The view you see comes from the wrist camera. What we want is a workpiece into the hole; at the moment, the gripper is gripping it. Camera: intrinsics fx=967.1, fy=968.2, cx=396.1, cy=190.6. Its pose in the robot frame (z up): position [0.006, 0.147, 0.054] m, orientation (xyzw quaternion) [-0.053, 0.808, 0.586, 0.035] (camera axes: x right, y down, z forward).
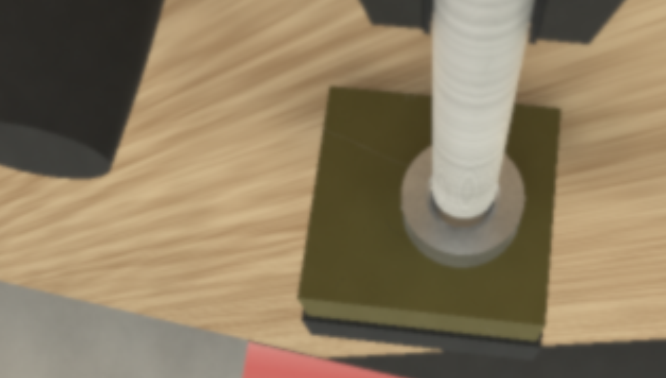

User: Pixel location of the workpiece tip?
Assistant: [463, 187]
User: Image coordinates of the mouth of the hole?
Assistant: [462, 195]
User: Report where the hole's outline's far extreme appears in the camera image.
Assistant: [465, 165]
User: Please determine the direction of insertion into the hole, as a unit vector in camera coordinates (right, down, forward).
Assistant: [0.03, 0.32, 0.95]
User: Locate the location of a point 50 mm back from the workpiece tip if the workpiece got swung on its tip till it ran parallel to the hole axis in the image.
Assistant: [475, 79]
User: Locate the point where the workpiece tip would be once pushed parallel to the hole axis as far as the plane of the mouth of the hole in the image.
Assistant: [462, 203]
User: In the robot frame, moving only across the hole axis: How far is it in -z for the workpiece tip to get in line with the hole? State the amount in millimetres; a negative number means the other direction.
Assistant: 1.9
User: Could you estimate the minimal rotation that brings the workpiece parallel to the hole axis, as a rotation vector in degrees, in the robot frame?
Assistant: [0, 0, 0]
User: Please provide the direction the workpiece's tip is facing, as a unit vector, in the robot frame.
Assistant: [-0.08, 1.00, 0.00]
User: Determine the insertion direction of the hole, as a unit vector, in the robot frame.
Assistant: [-0.08, 1.00, 0.00]
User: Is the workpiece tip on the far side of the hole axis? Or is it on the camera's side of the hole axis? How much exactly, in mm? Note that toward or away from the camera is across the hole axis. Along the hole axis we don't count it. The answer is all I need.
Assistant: camera's side, 1.9 mm
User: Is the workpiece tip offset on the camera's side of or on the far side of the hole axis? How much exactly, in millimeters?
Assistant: camera's side, 1.9 mm
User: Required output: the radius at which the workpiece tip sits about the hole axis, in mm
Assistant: 1.9 mm
